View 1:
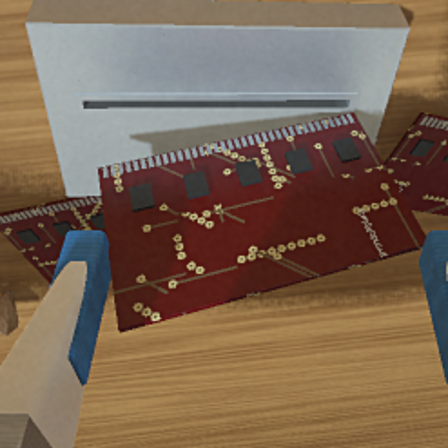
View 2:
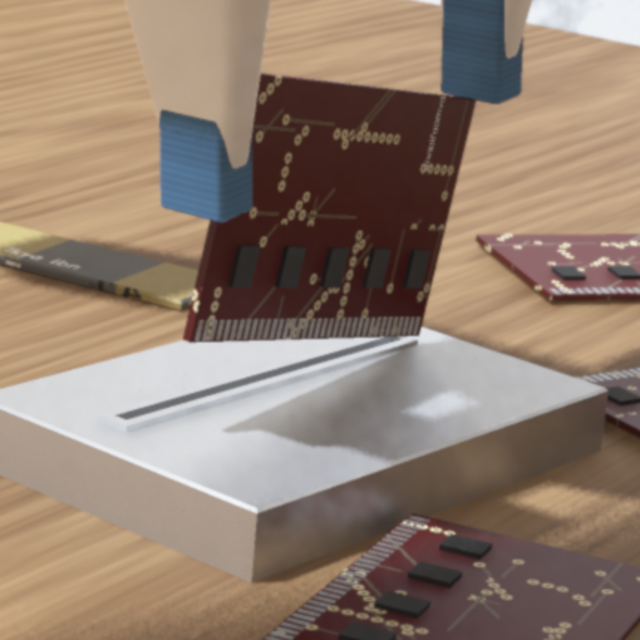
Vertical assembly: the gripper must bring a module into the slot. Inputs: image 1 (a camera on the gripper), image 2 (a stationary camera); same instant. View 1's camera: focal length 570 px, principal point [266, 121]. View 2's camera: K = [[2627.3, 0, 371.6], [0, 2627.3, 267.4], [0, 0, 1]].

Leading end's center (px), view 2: [308, 338]
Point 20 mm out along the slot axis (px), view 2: [275, 269]
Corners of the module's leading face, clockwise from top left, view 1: [103, 166], [348, 112], [348, 116], [104, 170]
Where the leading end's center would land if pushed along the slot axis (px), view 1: [230, 120]
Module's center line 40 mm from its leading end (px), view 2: [359, 122]
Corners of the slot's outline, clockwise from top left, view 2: [115, 414], [390, 335], [401, 339], [127, 419]
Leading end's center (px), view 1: [231, 140]
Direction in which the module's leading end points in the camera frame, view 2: [-0.23, 0.96, 0.14]
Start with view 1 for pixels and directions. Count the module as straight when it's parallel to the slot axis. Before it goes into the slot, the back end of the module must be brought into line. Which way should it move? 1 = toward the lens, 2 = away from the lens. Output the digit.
1
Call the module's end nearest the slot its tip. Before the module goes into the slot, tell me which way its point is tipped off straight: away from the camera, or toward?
Toward
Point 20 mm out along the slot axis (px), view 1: [223, 155]
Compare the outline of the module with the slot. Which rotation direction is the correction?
Clockwise
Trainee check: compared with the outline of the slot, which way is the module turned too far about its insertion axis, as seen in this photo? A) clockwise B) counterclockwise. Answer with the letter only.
B
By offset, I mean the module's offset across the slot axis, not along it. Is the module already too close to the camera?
No
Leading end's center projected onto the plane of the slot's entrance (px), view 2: [304, 381]
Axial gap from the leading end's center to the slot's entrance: 8.1 mm
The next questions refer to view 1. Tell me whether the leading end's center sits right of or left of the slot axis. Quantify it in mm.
Right, 2.6 mm
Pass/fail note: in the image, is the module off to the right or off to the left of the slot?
Off to the right
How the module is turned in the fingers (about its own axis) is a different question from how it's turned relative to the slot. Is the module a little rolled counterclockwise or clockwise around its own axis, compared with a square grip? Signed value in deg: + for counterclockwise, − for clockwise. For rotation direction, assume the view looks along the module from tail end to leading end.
-0.5
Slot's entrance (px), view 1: [220, 104]
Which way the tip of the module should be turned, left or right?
It should be turned to the right.
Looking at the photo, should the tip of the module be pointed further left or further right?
It should be pointed further right.
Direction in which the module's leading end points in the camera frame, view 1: [-0.29, -0.69, 0.67]
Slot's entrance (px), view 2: [267, 375]
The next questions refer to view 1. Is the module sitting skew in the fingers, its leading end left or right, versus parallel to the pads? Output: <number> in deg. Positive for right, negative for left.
-17.0
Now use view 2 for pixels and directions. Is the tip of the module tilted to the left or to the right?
The tip is tilted to the left.
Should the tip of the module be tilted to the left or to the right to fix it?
The tip should be tilted to the right.
